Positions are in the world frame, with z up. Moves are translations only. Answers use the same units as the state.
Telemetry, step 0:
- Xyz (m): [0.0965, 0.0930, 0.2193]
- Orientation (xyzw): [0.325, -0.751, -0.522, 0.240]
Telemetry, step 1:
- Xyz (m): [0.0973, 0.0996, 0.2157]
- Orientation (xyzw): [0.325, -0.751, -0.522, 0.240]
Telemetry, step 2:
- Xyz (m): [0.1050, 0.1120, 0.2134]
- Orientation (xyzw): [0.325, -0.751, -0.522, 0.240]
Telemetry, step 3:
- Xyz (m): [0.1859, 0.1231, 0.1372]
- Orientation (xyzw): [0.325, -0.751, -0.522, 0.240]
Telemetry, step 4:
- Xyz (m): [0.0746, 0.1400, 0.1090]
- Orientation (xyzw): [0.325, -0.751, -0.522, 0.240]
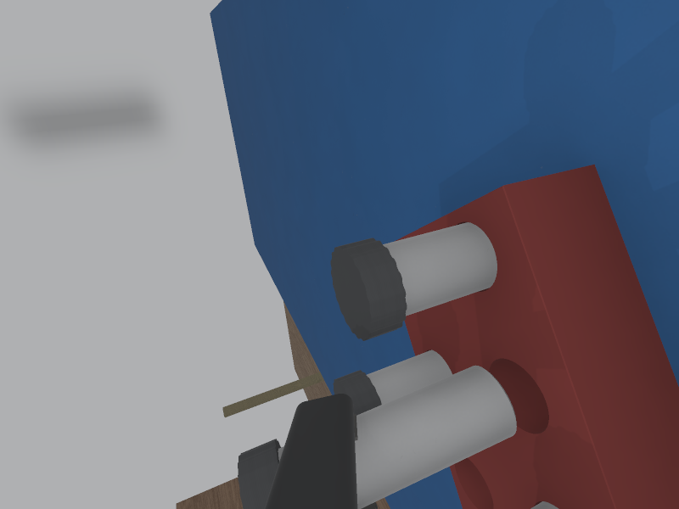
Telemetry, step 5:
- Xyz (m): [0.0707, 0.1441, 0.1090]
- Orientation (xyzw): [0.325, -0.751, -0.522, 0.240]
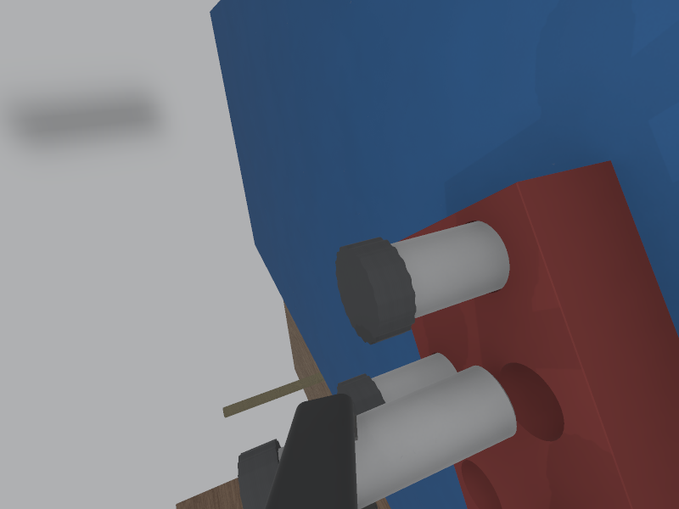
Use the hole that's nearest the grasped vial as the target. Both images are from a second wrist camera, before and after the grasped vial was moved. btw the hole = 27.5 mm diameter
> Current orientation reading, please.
[0.325, -0.751, -0.522, 0.240]
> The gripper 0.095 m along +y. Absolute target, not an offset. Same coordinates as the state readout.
[0.0707, 0.2391, 0.1090]
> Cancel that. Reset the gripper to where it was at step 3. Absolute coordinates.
[0.1859, 0.1231, 0.1372]
